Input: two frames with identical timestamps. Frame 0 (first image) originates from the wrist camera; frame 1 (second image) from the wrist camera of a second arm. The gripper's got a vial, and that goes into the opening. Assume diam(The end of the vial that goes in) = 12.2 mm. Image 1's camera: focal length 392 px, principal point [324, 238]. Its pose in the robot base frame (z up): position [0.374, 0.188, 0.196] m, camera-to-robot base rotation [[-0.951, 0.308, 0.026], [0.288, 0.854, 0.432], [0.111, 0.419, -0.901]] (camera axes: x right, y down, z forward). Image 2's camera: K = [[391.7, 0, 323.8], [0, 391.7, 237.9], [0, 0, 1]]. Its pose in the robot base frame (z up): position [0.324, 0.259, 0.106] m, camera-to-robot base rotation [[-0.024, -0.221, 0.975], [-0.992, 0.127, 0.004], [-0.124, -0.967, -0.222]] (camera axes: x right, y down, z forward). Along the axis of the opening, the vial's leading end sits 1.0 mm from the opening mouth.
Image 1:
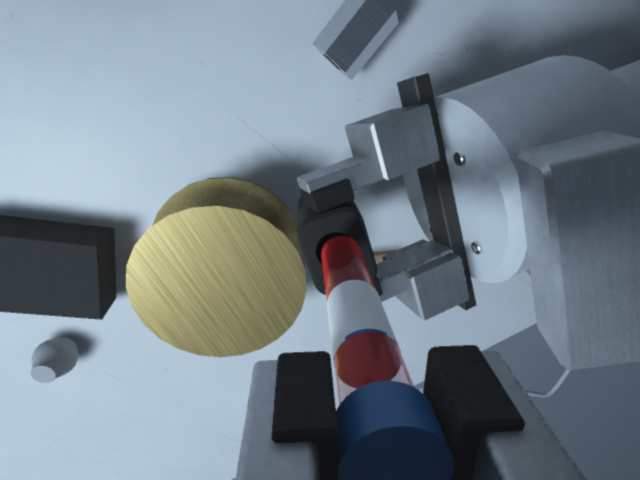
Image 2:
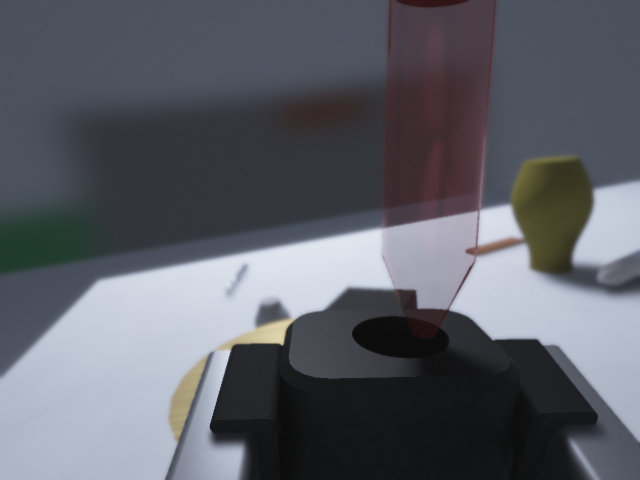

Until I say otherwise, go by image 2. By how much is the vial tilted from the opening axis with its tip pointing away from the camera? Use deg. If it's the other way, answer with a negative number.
0

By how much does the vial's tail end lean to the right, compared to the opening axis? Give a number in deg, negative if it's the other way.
0
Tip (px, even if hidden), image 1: [338, 242]
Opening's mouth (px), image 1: [335, 251]
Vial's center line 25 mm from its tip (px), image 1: [345, 272]
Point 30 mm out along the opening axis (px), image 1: [344, 290]
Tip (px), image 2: [423, 333]
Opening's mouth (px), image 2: [399, 334]
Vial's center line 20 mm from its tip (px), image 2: [431, 187]
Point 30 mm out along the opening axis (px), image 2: [406, 114]
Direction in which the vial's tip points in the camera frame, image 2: [0.00, 0.98, 0.19]
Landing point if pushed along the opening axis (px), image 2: [423, 339]
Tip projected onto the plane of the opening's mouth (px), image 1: [338, 242]
